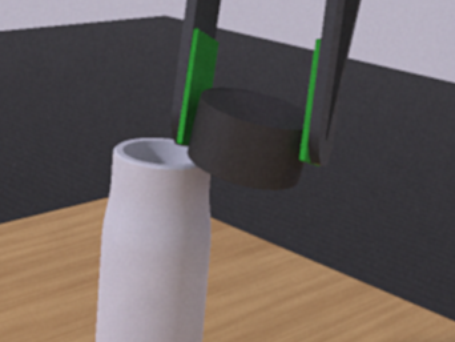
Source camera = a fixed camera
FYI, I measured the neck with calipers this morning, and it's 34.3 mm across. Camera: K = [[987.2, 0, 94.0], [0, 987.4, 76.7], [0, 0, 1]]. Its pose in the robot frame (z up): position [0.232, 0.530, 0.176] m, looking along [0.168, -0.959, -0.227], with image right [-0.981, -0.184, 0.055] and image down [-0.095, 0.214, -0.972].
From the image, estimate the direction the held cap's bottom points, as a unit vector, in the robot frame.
[0.15, -0.03, -0.99]
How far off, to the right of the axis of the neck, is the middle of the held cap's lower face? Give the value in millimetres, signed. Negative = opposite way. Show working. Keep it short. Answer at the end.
Bottom at [242, 165], neck at [162, 152]
Gap along the axis ≈ 3.0 mm
Pushed straight on, it lands at [241, 174]
Its miss has a component of 80.6 px to the right
Scale that way ≈ 2.97 px/mm
Offset = 80.6 / 2.97 = 27.1 mm
Final answer: 27.1
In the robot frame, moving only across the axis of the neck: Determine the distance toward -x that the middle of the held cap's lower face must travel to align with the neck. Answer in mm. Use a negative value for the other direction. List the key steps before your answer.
Move to the right ≈ -27.2 mm, along [-1.00, -0.06, 0.00]
Move away from the viewer ≈ 16.8 mm, along [0.06, -1.00, 0.00]
x: -27.2 × -1.0 + 16.8 × 0.06 = 28.2 mm
Final answer: -28.2
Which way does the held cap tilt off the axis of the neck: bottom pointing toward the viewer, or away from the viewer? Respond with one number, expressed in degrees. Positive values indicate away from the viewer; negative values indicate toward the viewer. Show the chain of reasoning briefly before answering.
Bottom at [242, 165]
20 mm back along its center line: [257, 109]
If it were straight, that would be at [248, 107]
The difference has a component of 0.5 px toward the viewer
At about 0.77 px/mm, that's 0.5 / 0.77 = 0.6 mm
Its top leans asin(0.6 / 20) = 2° that way, so its bottom points away from the viewer
Final answer: 2
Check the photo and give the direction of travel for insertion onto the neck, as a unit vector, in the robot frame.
[0.00, 0.00, -1.00]
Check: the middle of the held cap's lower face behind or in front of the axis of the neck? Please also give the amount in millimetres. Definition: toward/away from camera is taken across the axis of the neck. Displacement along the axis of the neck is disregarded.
16.8 mm in front
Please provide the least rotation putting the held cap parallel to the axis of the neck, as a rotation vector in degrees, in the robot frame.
[2, 9, 0]
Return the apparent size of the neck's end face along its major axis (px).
94
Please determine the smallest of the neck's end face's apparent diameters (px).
28
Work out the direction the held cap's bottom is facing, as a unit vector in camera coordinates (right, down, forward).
[-0.20, 0.94, 0.28]
